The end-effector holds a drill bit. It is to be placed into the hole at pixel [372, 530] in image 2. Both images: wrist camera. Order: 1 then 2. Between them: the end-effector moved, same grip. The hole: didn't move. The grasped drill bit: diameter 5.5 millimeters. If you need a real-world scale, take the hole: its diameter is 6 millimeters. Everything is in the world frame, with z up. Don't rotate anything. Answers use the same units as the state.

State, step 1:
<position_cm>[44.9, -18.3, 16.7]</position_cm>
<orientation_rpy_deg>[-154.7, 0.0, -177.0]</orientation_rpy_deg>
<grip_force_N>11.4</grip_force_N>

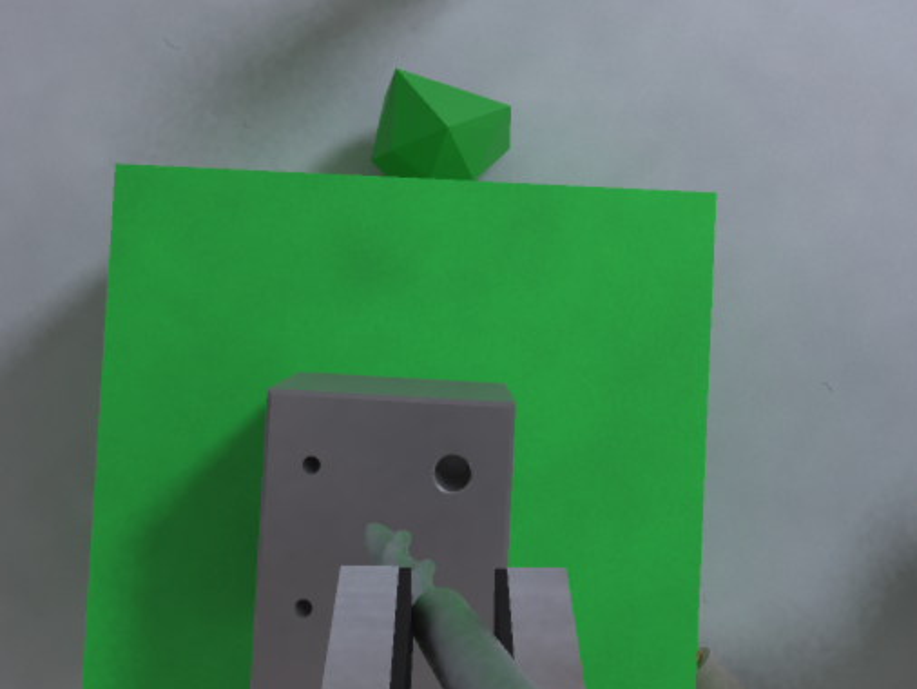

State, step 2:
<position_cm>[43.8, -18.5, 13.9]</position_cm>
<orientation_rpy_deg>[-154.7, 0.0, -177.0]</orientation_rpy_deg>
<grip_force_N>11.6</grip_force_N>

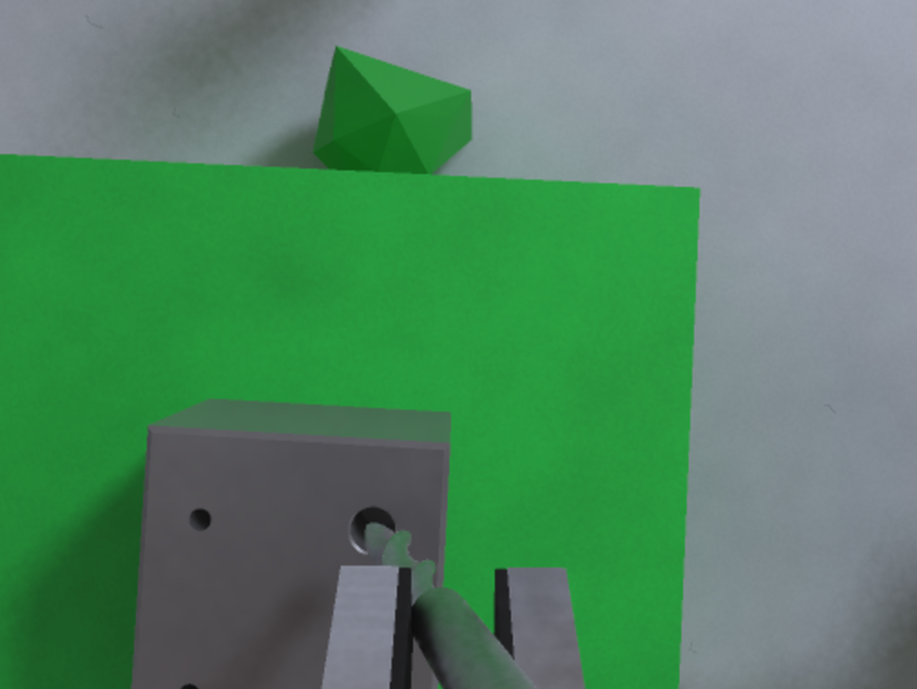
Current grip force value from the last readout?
11.6 N
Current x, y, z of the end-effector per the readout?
[43.8, -18.5, 13.9]
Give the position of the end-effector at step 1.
[44.9, -18.3, 16.7]
